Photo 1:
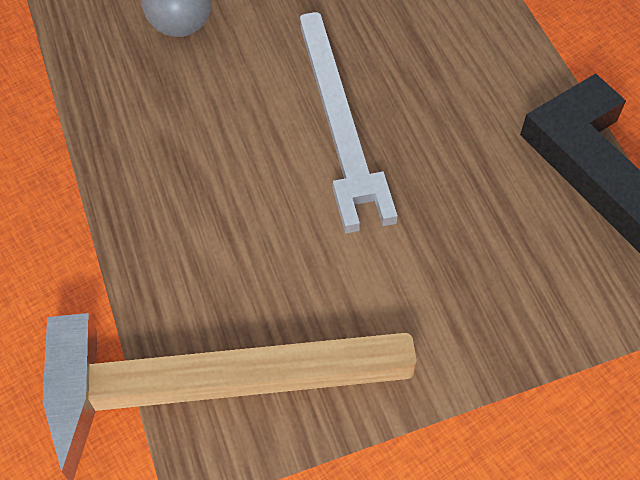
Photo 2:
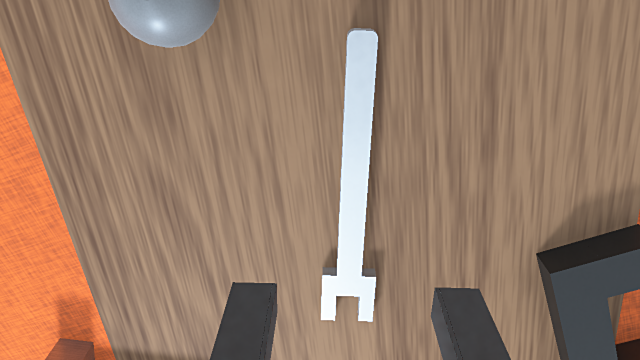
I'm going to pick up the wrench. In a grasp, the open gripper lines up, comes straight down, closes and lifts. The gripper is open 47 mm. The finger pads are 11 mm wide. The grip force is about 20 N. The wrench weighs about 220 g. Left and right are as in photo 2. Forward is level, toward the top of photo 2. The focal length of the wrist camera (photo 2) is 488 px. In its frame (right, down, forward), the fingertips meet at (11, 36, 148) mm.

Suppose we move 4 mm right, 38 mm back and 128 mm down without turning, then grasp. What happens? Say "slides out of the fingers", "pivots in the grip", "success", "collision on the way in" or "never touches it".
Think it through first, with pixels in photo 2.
Open fingertips: (309, 209) and (391, 211)
Their height above the table: 13 mm
Way in: clear.
Between the pads: nothing. They close 4 mm short of it.
Answer: never touches it

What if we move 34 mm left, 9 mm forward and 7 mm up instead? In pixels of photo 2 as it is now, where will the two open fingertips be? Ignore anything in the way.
(153, 286) and (318, 291)

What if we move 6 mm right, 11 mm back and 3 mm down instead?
(299, 318) and (446, 322)

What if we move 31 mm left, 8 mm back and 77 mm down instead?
(226, 202) and (330, 205)

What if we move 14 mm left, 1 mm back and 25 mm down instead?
(243, 255) and (377, 259)

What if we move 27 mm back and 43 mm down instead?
(290, 283) and (405, 285)

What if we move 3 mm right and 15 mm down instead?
(292, 268) and (433, 271)

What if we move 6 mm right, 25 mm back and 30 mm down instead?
(303, 301) and (426, 304)
